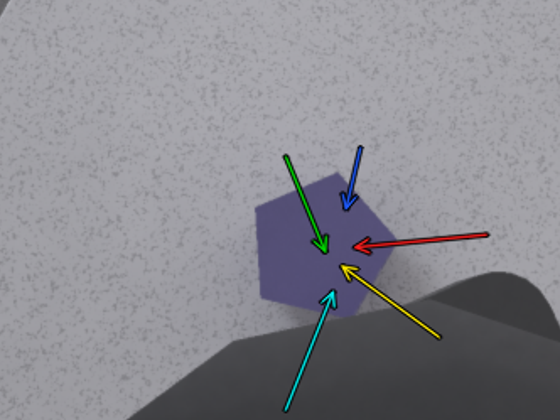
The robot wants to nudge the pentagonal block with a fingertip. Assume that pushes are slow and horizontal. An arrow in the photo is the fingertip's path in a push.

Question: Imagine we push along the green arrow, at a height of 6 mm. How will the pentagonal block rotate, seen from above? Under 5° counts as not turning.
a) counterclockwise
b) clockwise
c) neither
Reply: c
